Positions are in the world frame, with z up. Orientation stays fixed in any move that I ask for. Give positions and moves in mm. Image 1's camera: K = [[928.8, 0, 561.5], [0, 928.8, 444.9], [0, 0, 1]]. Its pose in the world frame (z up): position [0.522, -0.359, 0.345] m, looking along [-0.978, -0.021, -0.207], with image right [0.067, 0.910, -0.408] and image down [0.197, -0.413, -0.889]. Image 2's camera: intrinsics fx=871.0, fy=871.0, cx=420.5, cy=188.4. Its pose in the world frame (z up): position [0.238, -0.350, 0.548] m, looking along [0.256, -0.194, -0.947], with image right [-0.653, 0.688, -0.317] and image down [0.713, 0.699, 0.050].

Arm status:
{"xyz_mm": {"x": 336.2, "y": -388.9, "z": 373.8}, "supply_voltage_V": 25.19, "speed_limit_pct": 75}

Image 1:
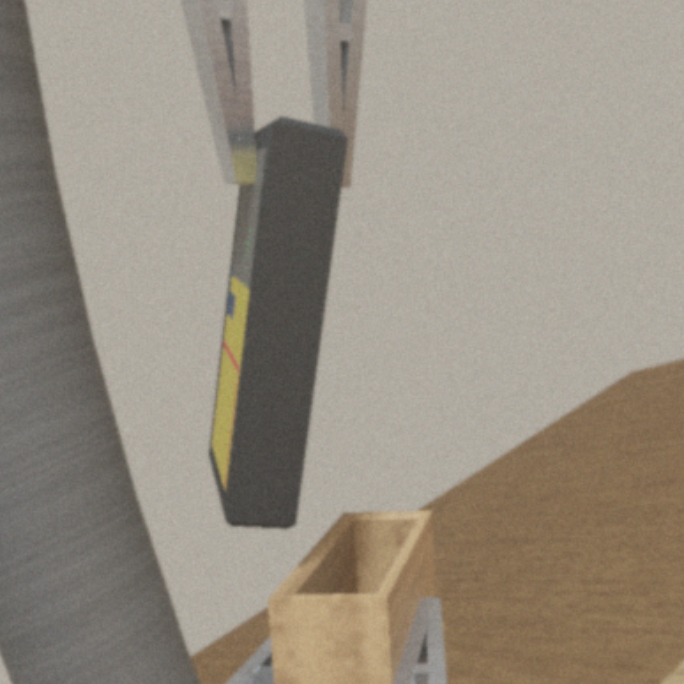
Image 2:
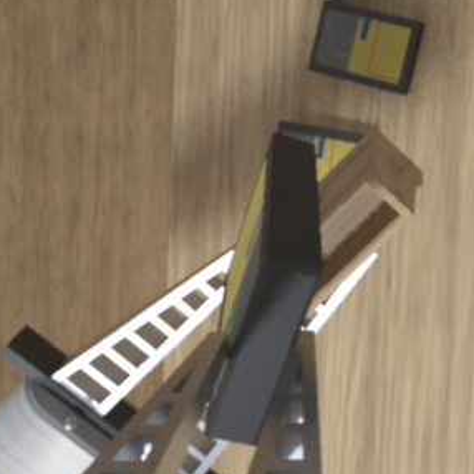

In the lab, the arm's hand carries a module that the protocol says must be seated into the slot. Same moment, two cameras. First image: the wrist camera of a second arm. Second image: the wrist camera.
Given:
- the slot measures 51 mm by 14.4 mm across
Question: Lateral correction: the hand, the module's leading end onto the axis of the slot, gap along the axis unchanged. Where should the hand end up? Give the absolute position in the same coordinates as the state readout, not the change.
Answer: {"x": 340.7, "y": -367.7, "z": 364.7}
